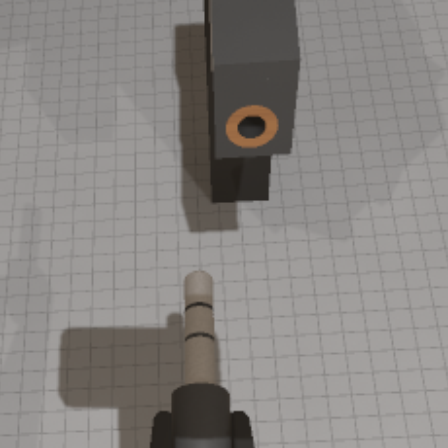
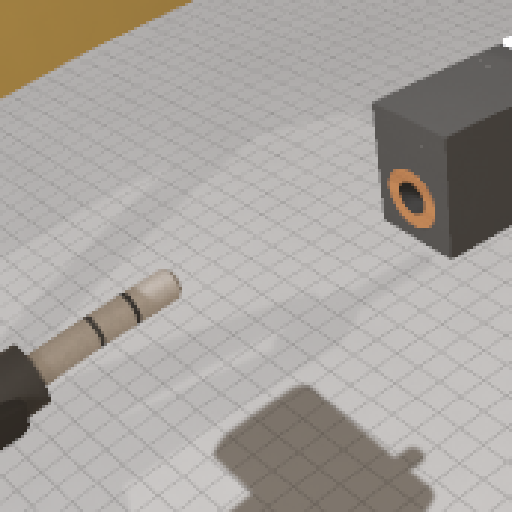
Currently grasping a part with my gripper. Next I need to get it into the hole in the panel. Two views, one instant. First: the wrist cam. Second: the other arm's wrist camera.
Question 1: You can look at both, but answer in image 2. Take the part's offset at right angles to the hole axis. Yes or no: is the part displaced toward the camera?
No
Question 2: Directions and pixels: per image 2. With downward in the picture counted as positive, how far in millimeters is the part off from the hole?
-8.7 mm
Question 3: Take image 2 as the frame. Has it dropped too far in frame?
No
